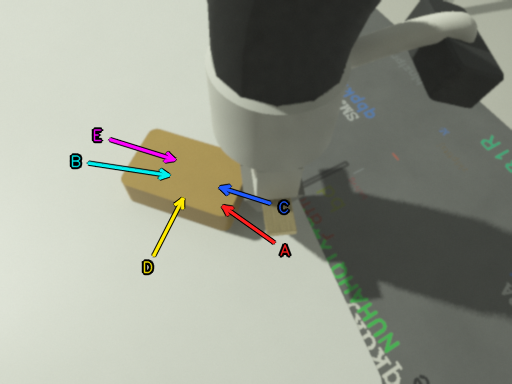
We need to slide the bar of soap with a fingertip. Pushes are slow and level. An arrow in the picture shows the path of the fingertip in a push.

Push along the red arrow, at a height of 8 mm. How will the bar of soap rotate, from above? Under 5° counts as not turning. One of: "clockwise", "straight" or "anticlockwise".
straight

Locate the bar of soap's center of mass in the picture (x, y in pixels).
(189, 178)
